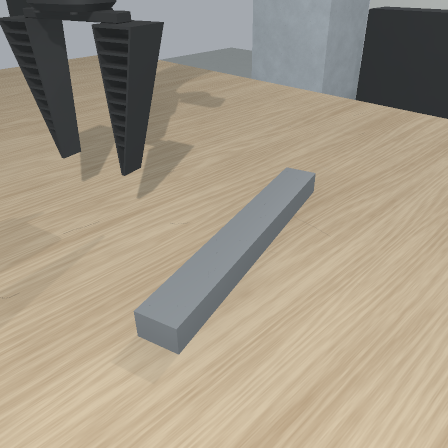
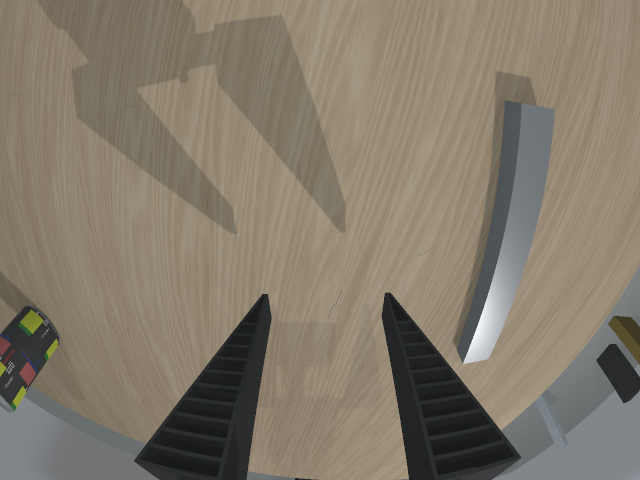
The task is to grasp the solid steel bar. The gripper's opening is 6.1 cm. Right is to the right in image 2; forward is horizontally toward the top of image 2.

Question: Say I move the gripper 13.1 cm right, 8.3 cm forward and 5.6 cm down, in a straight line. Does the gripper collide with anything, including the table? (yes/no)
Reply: yes

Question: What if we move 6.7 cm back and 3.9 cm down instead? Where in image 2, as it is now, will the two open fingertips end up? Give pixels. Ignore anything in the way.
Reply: (286, 337) and (364, 336)
